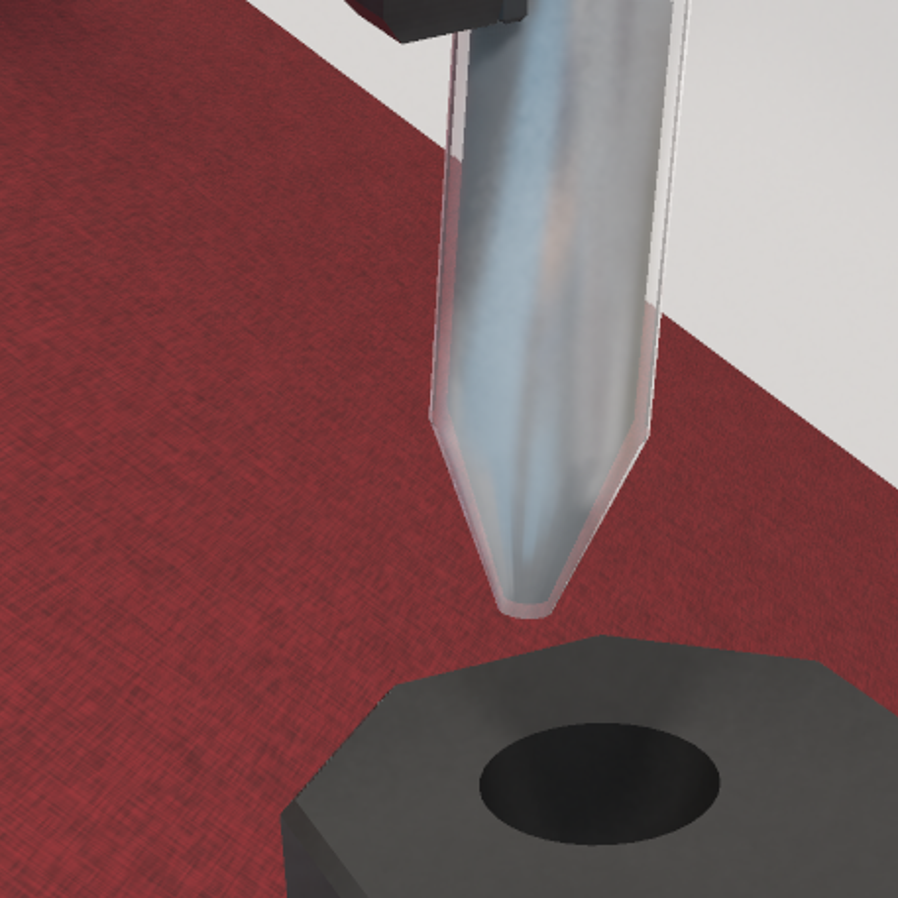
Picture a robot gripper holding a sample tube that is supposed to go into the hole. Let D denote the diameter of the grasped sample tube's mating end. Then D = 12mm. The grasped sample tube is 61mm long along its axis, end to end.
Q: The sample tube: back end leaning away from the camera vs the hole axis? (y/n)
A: Yes

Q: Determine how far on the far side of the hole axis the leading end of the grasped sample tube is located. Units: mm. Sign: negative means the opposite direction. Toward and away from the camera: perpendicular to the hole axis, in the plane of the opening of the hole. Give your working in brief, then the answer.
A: Leading end at [525, 609], hole at [599, 780]
Gap along the axis ≈ 11.4 mm
Pushed straight in, it lands at [530, 786]
Its miss has a component of 4.1 px towards the camera
Scale that way ≈ 8.66 px/mm
Offset = 4.1 / 8.66 = 0.5 mm
Answer: -0.5

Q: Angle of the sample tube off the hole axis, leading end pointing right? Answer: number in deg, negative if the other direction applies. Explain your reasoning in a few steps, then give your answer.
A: Leading end at [525, 609]
30 mm back along its center line: [568, 64]
If it were straight, that would be at [508, 67]
The difference has a component of 59.5 px right
At about 19.69 px/mm, that's 59.5 / 19.69 = 3.0 mm
Its back end leans asin(3.0 / 30) = 6° that way, so its leading end points left
Answer: -6
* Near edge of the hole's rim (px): [603, 845]
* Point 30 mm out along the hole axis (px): [592, 285]
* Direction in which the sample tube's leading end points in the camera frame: [-0.09, 0.95, 0.31]
